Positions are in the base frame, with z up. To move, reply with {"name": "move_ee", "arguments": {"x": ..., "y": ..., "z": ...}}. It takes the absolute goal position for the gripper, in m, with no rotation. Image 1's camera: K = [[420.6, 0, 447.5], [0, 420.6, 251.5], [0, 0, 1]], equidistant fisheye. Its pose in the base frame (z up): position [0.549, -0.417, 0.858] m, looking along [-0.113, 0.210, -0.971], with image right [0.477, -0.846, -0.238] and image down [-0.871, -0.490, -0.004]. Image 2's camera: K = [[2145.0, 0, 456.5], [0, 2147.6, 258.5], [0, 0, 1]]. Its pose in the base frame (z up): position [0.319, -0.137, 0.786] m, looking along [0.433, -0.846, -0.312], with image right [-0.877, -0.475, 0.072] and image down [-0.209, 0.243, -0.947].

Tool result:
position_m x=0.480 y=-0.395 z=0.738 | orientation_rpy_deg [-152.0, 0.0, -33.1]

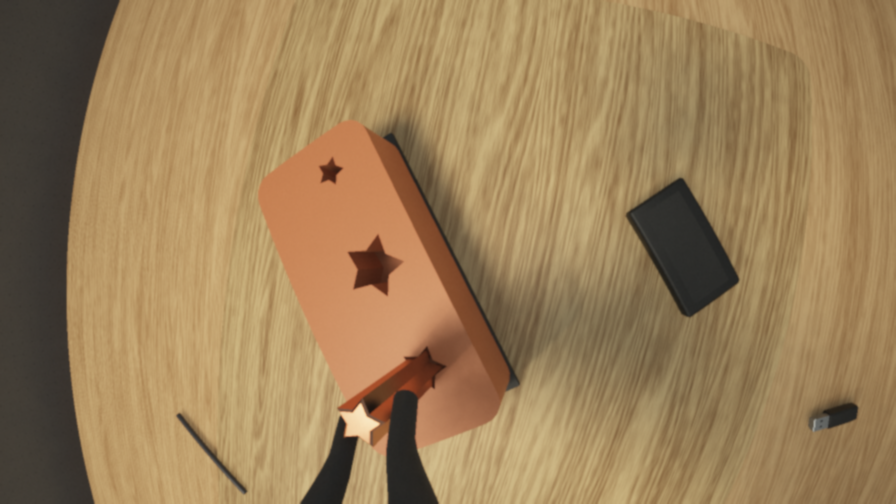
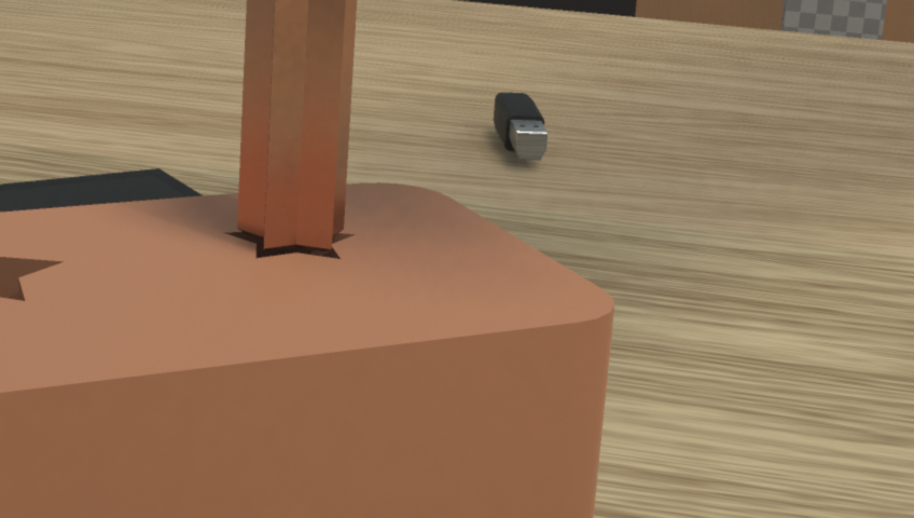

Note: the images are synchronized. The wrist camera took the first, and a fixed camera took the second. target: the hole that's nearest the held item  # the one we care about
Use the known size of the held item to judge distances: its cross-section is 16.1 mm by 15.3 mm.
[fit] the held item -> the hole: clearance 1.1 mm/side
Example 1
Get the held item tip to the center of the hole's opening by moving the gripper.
{"name": "move_ee", "arguments": {"x": 0.480, "y": -0.395, "z": 0.738}}
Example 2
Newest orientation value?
[-152.0, 0.0, -33.1]
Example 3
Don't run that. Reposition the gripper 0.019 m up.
{"name": "move_ee", "arguments": {"x": 0.480, "y": -0.395, "z": 0.757}}
